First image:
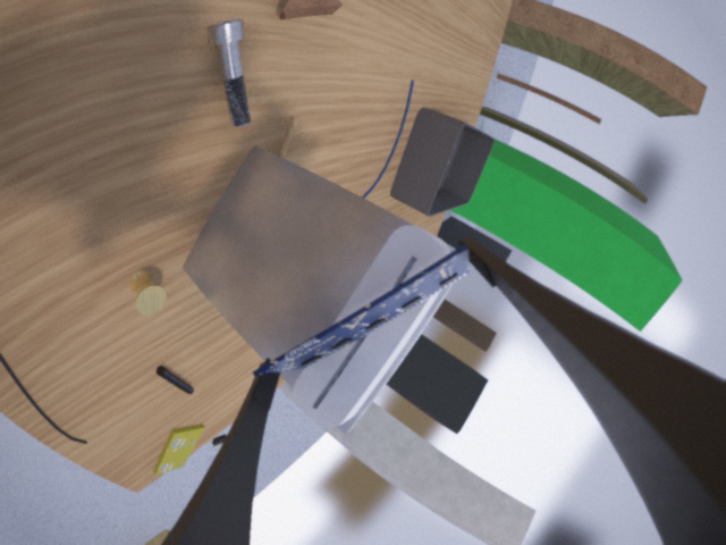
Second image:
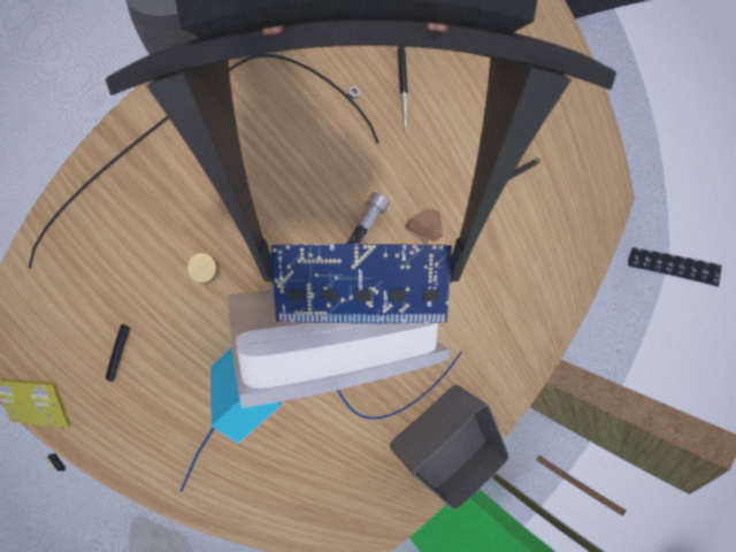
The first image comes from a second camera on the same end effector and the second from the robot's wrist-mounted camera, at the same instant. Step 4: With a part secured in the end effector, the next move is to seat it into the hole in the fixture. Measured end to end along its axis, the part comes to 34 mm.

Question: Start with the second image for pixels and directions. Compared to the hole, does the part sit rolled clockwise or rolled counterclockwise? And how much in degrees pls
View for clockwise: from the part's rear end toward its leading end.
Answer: 26.3 degrees clockwise
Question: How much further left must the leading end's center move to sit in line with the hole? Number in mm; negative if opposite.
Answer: 10.6
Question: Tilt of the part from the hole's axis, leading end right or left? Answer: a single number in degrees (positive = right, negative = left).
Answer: 0.1
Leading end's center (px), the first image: (382, 323)
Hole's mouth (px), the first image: (362, 337)
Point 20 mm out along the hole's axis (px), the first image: (341, 338)
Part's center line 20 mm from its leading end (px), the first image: (363, 321)
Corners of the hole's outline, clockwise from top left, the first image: (411, 257), (416, 260), (316, 408), (312, 404)
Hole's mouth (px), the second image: (336, 330)
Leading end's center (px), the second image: (361, 323)
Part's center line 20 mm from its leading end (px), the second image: (360, 277)
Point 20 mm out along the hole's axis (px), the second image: (335, 285)
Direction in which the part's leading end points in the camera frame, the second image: [0.00, 0.98, 0.20]
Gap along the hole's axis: 3.4 mm
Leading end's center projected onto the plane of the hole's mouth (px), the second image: (361, 330)
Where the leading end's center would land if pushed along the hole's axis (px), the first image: (384, 323)
